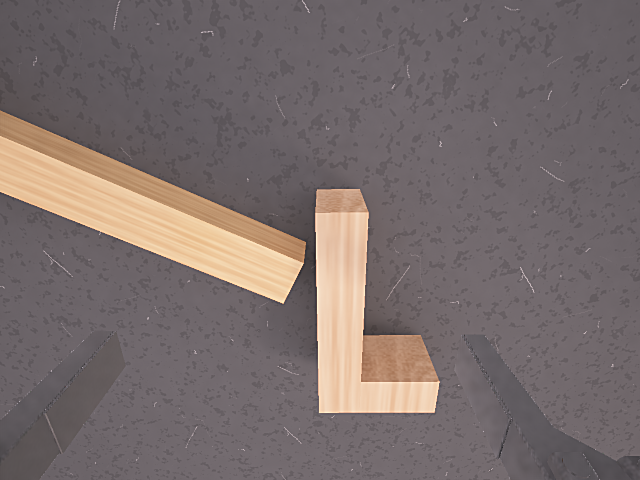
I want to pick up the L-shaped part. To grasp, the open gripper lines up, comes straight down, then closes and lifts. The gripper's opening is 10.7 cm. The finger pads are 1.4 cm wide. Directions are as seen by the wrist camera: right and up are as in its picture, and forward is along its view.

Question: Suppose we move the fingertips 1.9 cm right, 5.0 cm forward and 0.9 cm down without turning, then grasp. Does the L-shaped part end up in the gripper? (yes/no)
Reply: yes

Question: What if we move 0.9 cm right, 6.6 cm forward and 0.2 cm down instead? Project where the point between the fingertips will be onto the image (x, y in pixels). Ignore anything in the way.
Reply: [318, 312]

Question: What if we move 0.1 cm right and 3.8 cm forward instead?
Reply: [299, 322]

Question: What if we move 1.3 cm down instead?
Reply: [289, 390]
